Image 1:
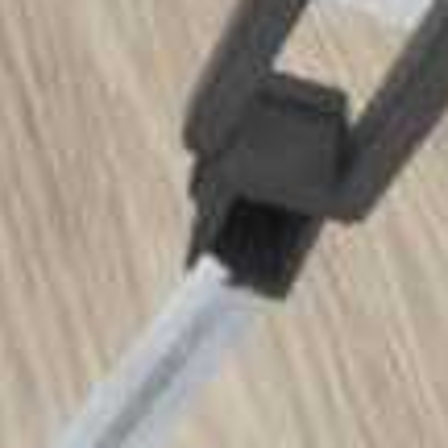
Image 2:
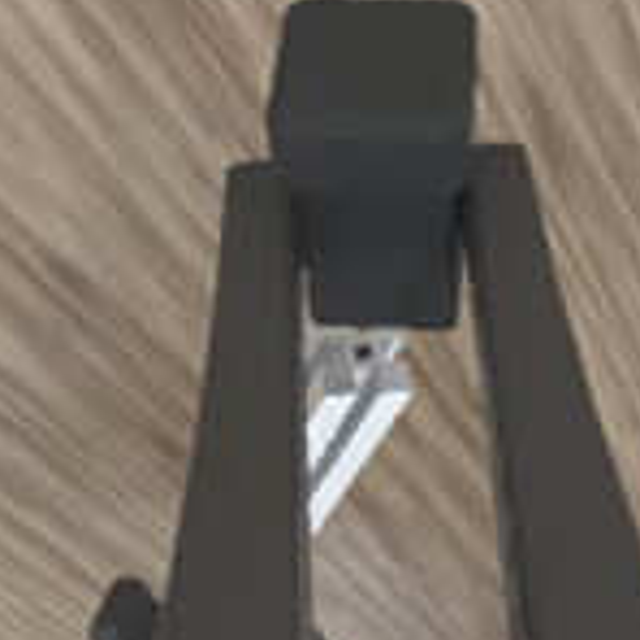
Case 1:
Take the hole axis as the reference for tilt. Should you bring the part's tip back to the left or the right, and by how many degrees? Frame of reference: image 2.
The left, 16°
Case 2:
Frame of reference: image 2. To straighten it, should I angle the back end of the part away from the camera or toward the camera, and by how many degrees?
Toward the camera, 13 degrees
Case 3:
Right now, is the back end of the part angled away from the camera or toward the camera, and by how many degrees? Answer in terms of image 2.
Away from the camera, 13 degrees
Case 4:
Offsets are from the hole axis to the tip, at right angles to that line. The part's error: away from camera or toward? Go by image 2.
Away from the camera.
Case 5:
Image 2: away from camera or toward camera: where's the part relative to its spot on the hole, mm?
away from camera, 2.1 mm
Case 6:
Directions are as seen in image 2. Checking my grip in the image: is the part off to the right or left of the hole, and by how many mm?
Left, 3.7 mm
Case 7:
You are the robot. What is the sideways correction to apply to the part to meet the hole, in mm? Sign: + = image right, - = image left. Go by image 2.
+3.7 mm
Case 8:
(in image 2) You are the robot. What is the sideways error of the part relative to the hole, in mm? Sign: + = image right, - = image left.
-3.7 mm
